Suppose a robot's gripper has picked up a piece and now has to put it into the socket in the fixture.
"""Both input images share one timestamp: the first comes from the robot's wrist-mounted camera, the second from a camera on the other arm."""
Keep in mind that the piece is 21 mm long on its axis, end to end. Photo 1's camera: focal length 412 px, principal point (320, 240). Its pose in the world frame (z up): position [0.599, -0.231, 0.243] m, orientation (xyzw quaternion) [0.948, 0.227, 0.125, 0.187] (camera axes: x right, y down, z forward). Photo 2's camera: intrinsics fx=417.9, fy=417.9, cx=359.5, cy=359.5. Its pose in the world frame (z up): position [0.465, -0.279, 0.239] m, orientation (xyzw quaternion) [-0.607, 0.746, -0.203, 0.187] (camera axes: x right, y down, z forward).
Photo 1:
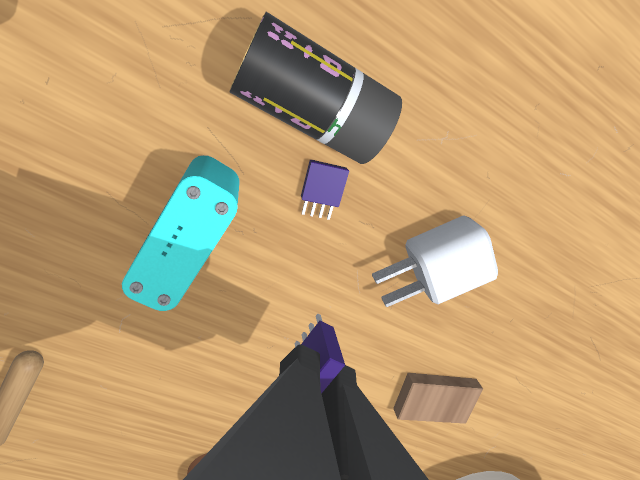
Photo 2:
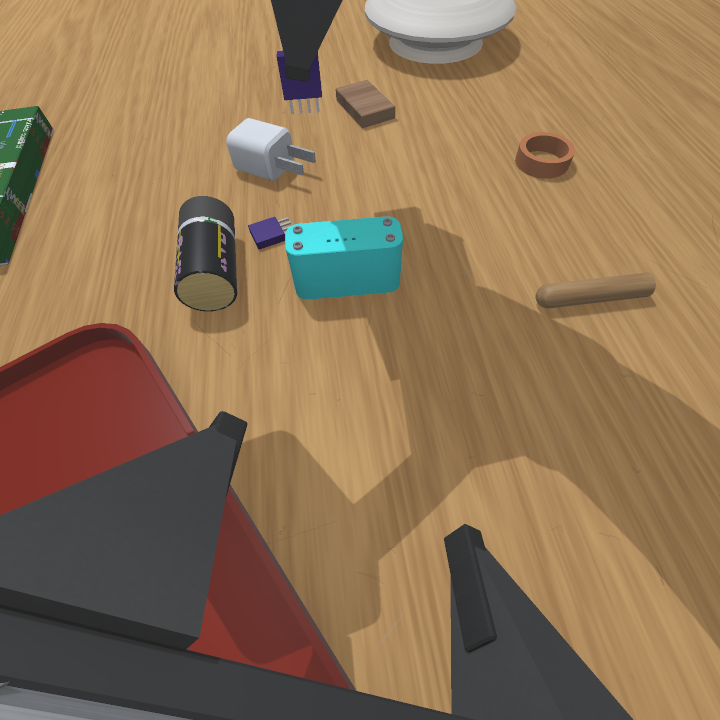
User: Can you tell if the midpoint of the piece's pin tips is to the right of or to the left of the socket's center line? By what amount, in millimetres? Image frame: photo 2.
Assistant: Left, 9 mm

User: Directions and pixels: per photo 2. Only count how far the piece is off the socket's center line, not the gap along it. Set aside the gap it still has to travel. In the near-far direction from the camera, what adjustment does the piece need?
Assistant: Move it nearer the camera.

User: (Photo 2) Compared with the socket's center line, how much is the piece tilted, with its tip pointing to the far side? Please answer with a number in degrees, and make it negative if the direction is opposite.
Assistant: 0

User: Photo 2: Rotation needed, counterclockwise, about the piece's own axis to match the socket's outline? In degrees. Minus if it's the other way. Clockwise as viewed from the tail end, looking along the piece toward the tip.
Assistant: 0
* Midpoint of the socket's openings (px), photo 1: (171, 241)
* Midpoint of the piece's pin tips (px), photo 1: (307, 329)
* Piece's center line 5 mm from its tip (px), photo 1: (309, 340)
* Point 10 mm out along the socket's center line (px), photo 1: (166, 255)
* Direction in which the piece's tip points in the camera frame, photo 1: [-0.16, -0.41, 0.90]
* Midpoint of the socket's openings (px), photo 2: (341, 239)
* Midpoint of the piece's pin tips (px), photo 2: (305, 112)
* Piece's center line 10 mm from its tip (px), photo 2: (301, 86)
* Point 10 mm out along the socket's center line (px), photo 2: (339, 220)
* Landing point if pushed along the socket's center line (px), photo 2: (314, 180)
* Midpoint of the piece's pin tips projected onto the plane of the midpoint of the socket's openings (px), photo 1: (296, 275)

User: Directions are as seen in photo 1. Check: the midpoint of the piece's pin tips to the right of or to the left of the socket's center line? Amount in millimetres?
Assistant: Right, 41 mm

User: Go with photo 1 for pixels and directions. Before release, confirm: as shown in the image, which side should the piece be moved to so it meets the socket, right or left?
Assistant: Left
